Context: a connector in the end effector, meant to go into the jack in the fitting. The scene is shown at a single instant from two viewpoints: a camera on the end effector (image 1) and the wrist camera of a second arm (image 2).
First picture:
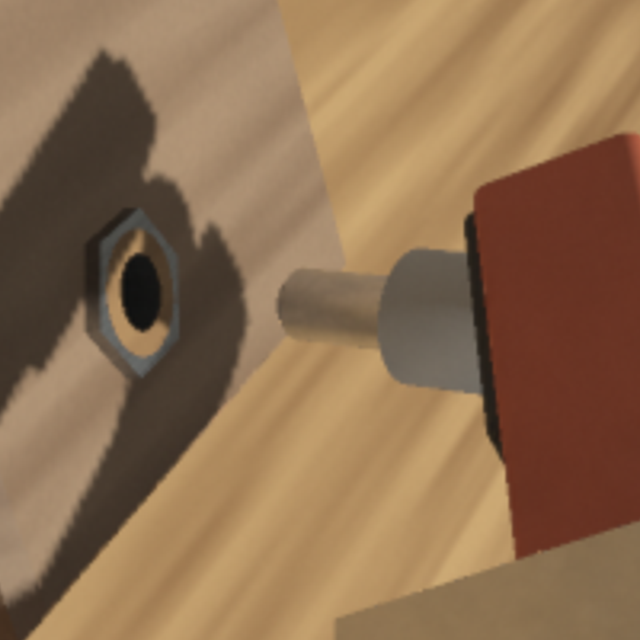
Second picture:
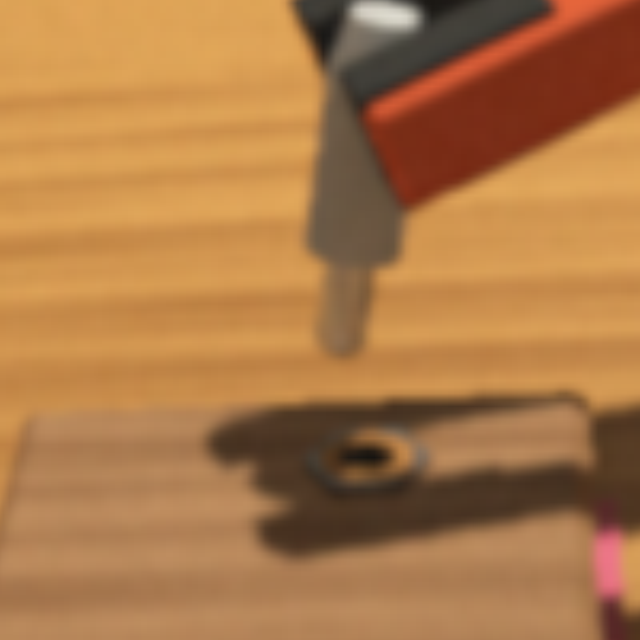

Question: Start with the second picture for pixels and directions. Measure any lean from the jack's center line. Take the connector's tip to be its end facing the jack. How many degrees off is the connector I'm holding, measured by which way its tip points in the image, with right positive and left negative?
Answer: -11.1°
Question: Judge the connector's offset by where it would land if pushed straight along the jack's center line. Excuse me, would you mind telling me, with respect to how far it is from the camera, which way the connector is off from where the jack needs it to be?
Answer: Too far from the camera
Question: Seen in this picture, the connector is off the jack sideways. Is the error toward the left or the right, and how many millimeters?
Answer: Toward the left, 2.0 mm
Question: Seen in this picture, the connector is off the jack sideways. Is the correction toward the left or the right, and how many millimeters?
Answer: Toward the right, 2.0 mm
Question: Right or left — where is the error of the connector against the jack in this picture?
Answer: Left
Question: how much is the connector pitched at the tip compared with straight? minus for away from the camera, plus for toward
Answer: +3.0°
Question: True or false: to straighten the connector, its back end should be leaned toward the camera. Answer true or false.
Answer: true
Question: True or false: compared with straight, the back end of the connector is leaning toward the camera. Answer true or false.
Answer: false
